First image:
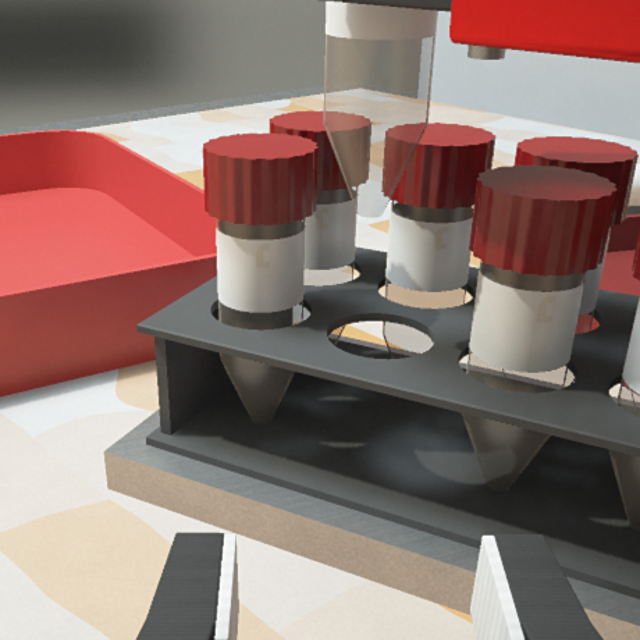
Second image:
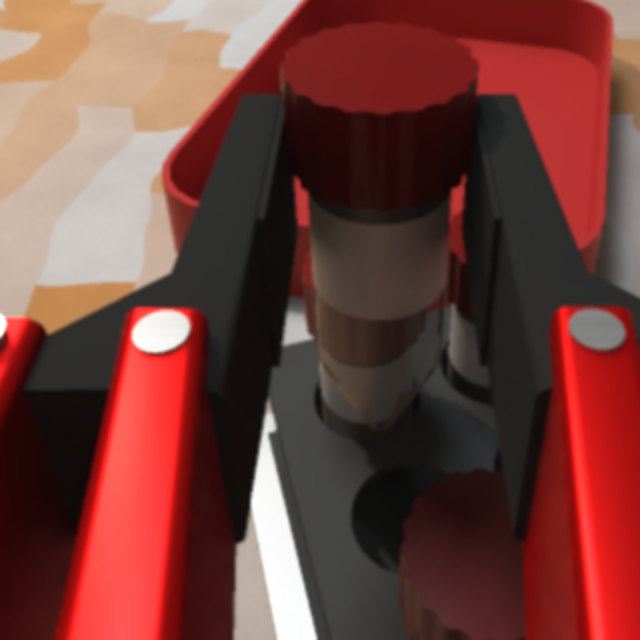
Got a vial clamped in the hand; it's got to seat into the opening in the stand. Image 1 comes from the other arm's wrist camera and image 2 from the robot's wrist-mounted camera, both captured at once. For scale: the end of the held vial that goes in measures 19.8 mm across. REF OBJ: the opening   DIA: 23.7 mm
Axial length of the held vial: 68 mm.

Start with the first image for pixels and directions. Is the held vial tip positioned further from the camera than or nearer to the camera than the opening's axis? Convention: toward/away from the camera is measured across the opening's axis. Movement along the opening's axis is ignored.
nearer
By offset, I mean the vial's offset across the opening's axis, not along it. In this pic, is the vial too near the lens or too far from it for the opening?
Too near
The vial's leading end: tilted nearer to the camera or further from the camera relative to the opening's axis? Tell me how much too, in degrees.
0°
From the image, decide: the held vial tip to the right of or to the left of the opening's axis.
left
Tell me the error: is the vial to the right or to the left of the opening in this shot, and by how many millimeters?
To the left, 3.8 millimeters
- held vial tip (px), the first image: (369, 214)
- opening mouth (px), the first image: (380, 334)
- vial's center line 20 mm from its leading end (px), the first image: (375, 110)
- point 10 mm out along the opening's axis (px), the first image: (383, 292)
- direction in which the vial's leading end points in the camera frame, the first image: [-0.01, 0.88, 0.47]
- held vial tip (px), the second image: (380, 418)
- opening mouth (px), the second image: (412, 515)
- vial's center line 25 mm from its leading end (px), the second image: (380, 313)
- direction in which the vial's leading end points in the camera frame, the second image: [-0.01, 0.83, 0.56]
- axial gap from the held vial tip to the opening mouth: 28.7 mm
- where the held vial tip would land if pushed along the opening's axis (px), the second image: (380, 515)
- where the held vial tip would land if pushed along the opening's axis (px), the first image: (362, 343)
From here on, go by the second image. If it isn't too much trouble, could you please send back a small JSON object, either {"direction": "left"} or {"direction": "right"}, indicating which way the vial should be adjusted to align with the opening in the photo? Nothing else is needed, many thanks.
{"direction": "right"}
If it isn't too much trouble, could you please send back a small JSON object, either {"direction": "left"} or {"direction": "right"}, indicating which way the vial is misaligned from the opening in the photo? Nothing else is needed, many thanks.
{"direction": "left"}
